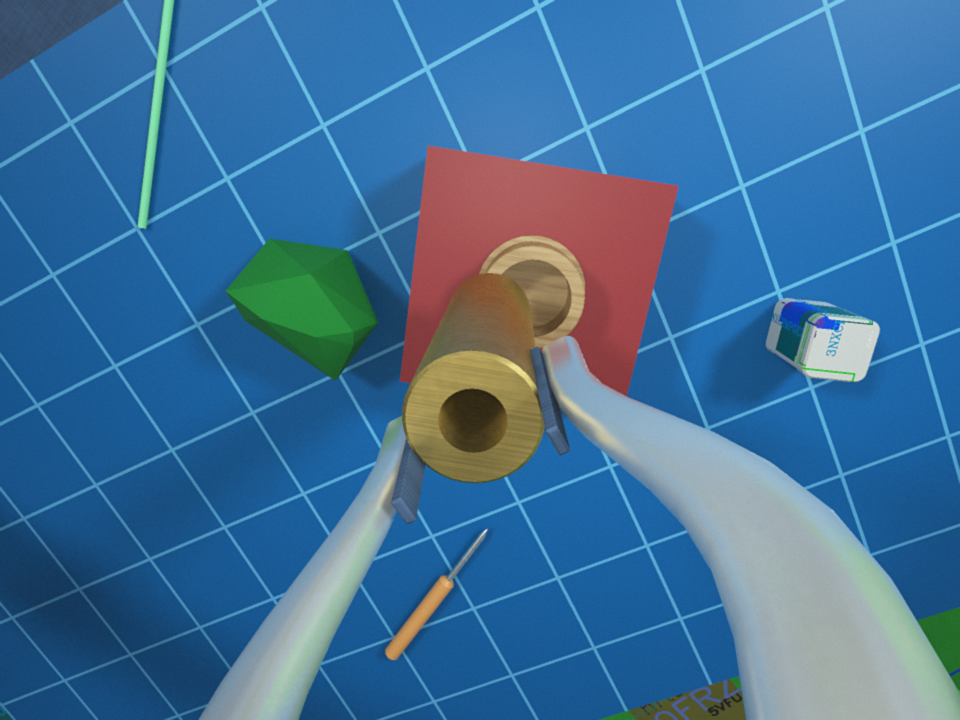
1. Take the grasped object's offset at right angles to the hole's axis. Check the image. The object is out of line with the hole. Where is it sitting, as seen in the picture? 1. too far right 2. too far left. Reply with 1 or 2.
2
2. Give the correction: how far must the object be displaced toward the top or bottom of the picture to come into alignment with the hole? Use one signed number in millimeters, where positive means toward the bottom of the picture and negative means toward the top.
-2.8 mm
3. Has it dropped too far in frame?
Yes
